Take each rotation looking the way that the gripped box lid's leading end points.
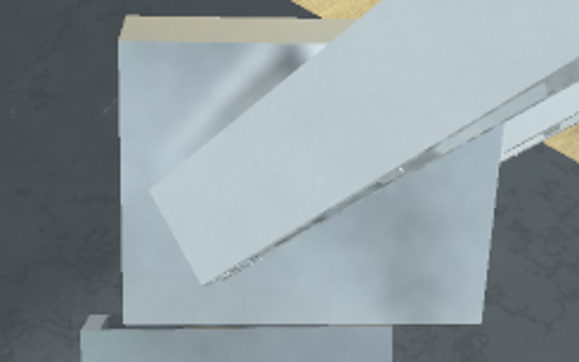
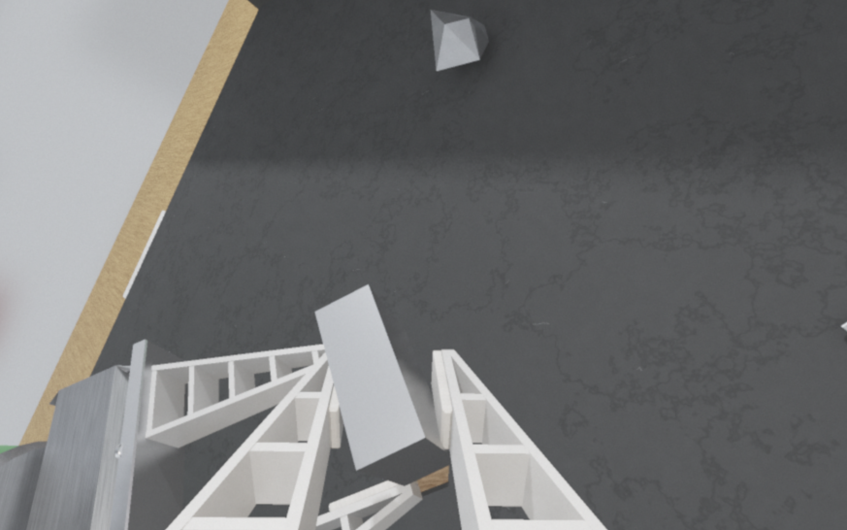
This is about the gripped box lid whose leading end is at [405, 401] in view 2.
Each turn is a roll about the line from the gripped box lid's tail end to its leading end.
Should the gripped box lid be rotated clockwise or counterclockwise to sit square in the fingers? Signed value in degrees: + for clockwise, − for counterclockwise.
20
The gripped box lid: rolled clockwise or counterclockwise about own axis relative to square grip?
counterclockwise
